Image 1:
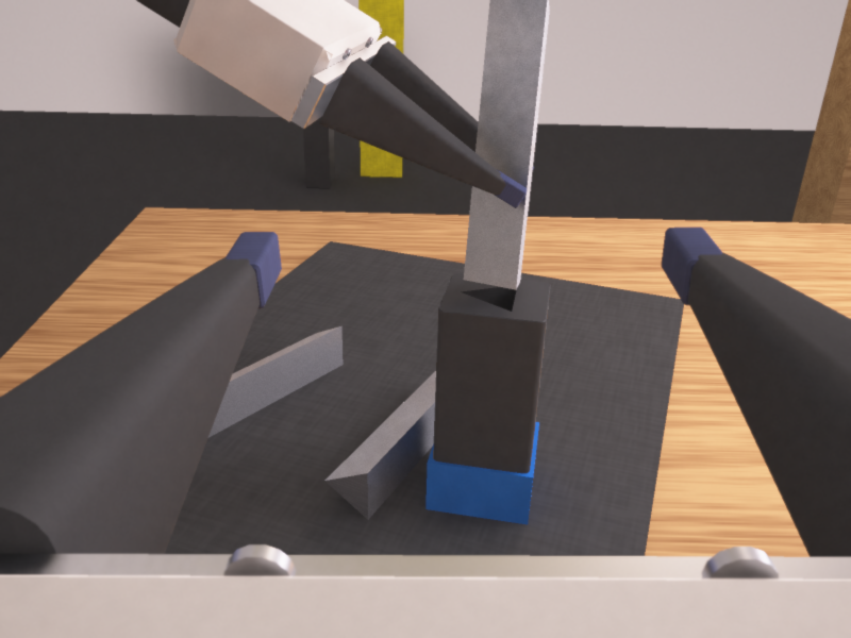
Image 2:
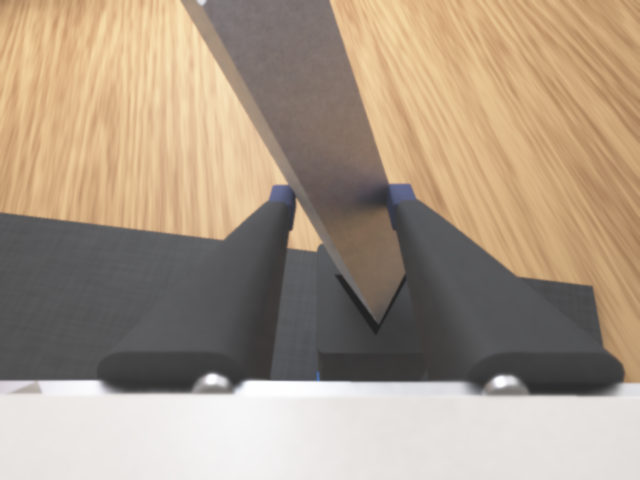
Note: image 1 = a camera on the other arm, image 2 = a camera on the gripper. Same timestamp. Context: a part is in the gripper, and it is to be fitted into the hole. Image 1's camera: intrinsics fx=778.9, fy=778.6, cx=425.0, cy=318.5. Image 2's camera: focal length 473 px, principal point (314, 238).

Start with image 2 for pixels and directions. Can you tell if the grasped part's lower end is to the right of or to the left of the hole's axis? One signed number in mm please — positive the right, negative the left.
0.4
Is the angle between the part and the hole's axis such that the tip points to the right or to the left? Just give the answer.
right
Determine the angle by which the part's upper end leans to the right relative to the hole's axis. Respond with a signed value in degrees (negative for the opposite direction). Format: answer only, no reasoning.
-16.8
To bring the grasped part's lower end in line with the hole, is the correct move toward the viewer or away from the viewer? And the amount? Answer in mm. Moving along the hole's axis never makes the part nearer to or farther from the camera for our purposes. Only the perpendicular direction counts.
1.2 mm toward
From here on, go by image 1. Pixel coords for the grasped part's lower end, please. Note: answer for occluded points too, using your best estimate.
(499, 283)
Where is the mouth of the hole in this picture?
(496, 295)
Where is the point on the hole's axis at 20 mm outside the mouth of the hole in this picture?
(499, 254)
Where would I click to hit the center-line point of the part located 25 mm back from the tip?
(505, 226)
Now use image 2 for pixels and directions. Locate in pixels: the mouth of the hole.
(373, 293)
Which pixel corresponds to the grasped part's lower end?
(376, 282)
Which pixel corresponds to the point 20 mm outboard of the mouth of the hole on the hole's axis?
(377, 266)
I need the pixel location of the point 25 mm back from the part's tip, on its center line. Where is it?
(358, 246)
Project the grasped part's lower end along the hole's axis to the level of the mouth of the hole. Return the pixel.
(374, 291)
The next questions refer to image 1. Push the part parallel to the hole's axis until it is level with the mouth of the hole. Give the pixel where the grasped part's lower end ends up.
(498, 296)
